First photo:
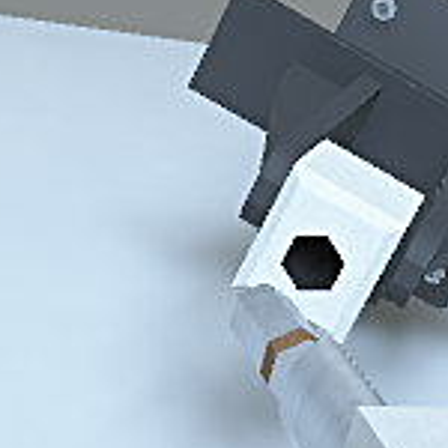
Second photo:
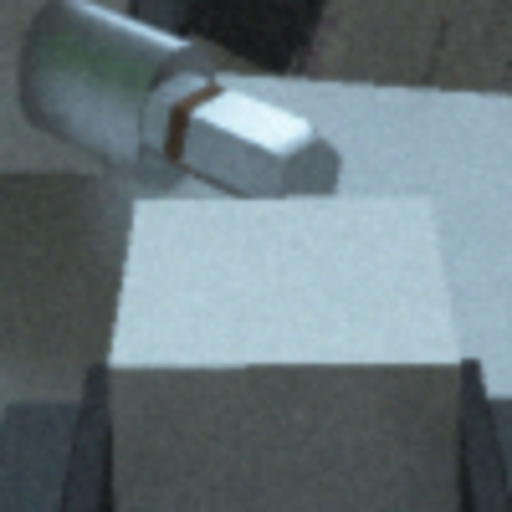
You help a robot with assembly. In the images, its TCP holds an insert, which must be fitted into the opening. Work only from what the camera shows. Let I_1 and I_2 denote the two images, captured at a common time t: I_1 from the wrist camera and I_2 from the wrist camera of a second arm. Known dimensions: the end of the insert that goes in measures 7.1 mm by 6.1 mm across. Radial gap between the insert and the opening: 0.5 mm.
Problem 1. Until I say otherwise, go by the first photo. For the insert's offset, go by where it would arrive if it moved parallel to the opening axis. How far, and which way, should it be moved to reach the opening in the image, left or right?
1 mm right
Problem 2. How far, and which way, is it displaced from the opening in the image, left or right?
1 mm left
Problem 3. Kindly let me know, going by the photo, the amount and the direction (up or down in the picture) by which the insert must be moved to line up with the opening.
Down, 1 mm
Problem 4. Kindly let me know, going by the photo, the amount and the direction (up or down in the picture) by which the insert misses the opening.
Up, 1 mm
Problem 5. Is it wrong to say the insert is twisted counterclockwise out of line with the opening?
No
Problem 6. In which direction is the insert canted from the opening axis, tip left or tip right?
left
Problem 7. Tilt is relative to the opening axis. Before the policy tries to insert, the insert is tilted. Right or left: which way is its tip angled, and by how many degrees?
Left, 31 degrees
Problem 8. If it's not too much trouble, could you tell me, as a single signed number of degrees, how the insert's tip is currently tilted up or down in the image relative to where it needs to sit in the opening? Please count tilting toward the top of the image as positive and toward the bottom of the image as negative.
+17°
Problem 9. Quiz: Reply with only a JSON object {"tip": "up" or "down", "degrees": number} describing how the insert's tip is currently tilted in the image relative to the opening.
{"tip": "up", "degrees": 17}
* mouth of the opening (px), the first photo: (312, 263)
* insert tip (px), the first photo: (256, 306)
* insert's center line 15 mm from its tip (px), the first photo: (309, 382)
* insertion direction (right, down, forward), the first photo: [0.06, -0.29, 0.95]
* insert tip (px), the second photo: (310, 179)
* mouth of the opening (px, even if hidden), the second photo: (285, 350)
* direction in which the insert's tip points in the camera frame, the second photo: [0.60, 0.27, -0.75]
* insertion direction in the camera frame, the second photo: [0.01, 0.33, -0.94]
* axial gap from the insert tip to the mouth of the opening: 26 mm
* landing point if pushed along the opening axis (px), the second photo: (317, 339)
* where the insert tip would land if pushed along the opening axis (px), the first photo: (302, 252)
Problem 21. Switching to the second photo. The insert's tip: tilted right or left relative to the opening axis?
right
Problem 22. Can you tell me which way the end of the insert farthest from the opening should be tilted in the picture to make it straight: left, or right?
Right
